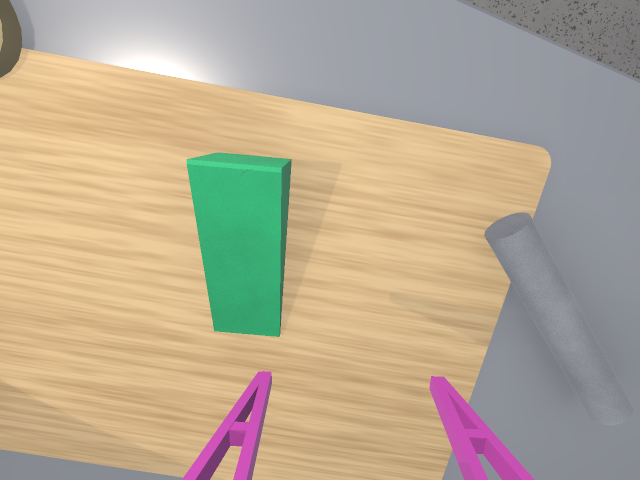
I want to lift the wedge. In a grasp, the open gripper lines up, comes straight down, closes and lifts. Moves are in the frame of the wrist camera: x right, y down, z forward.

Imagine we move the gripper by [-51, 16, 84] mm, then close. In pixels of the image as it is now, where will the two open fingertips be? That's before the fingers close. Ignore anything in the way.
[198, 351] and [292, 353]

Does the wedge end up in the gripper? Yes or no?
No

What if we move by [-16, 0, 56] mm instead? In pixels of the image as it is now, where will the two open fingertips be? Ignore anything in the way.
[253, 335] and [362, 338]

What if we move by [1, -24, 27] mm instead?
[282, 293] and [412, 297]

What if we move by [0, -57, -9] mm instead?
[268, 202] and [438, 206]

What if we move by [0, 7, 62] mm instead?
[287, 346] and [393, 349]
